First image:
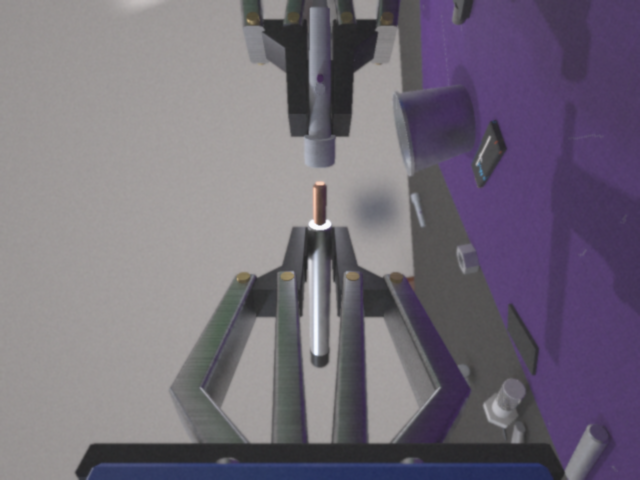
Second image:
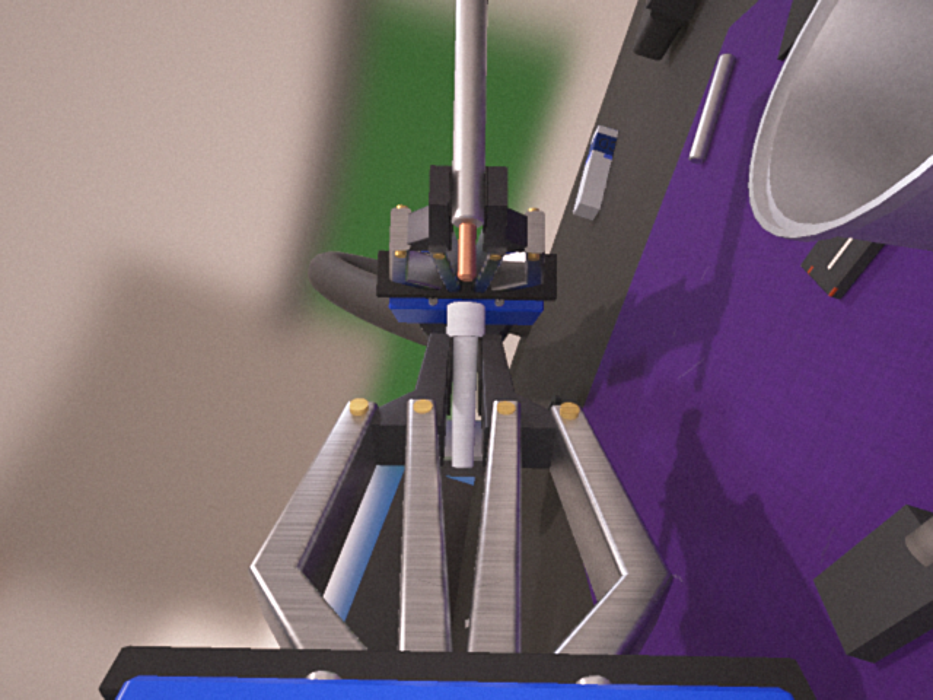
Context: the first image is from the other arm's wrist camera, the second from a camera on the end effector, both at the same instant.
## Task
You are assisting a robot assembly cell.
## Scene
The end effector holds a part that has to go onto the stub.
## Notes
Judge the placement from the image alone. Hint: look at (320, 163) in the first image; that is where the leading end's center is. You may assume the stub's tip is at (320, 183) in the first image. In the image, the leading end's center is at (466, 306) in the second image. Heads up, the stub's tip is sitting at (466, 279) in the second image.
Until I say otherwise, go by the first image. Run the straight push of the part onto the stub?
Yes. It's lined up and straight, so slide it straight on.
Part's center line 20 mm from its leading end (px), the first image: (320, 108)
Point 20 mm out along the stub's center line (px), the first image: (320, 132)
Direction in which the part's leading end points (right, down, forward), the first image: [0.00, 0.84, 0.54]
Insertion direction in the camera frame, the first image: [0.00, 0.84, 0.54]
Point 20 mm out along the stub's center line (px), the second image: (465, 342)
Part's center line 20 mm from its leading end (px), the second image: (465, 369)
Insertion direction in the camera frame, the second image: [0.02, -0.99, 0.13]
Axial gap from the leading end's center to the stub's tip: 0.84 cm
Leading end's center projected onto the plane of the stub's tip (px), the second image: (466, 279)
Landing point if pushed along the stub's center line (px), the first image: (320, 183)
